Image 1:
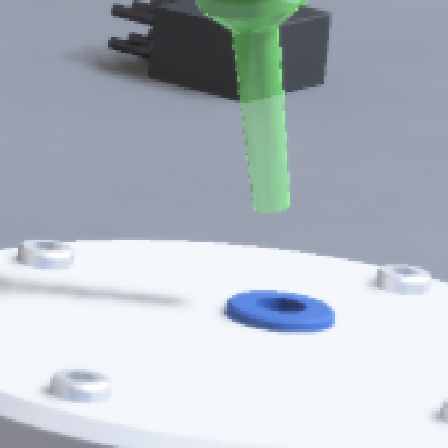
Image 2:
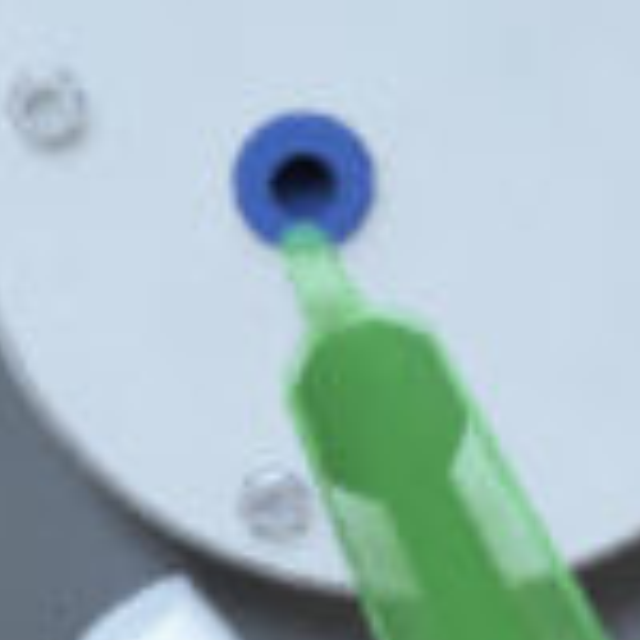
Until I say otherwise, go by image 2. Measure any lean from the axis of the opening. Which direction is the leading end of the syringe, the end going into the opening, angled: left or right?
left
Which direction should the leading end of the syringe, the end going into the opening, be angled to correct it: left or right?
right
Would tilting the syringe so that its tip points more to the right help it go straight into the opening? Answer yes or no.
yes
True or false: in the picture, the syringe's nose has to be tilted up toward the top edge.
False
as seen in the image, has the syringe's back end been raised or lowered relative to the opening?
it's been lowered.
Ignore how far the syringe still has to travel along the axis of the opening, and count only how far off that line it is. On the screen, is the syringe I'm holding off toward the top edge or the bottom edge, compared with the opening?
bottom
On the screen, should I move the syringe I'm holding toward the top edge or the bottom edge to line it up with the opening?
top
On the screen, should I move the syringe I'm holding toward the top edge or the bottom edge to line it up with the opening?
top
